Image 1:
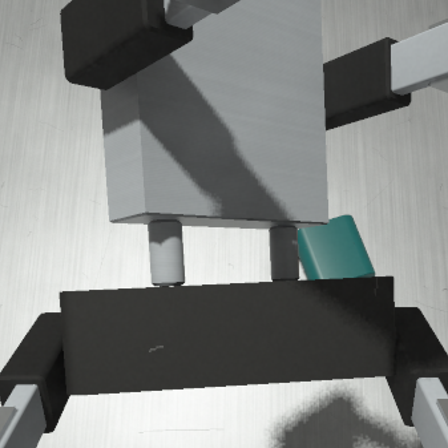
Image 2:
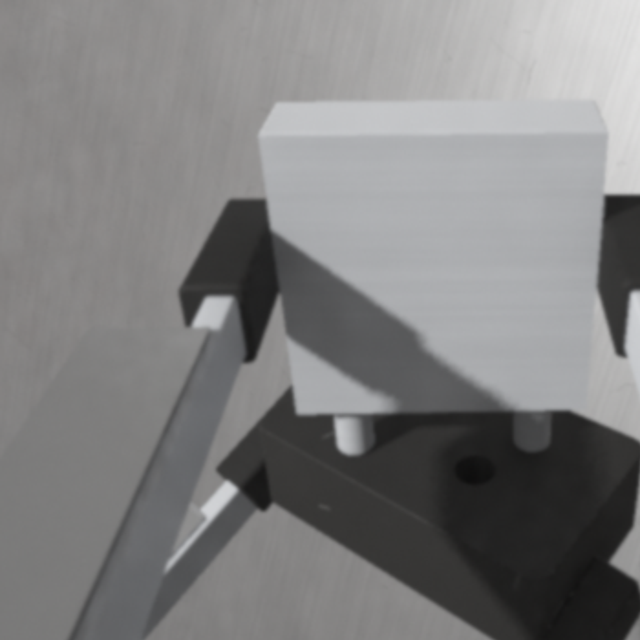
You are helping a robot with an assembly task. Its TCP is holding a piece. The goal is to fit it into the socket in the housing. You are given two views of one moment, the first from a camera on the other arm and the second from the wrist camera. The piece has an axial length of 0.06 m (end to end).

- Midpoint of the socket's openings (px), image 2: (404, 434)
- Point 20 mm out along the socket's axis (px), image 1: (190, 183)
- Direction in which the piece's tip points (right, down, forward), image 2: [0.00, 0.87, 0.49]
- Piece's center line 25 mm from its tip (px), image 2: (440, 324)
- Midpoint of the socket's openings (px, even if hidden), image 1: (196, 285)
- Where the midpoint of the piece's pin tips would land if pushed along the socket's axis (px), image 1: (231, 284)
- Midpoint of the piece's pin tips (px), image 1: (231, 283)
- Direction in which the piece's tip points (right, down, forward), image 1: [0.05, 0.99, 0.09]
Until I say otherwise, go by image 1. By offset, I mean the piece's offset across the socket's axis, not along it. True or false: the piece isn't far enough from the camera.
False
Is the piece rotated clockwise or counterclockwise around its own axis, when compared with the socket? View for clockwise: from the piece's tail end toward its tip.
Counterclockwise
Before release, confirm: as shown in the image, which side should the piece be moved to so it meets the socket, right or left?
Left
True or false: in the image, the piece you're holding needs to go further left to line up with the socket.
True
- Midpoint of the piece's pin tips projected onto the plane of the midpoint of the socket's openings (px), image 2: (444, 443)
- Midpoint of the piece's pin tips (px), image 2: (444, 443)
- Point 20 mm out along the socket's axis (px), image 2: (399, 342)
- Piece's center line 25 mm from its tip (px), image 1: (225, 158)
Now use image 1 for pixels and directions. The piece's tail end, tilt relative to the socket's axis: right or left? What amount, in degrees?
0°
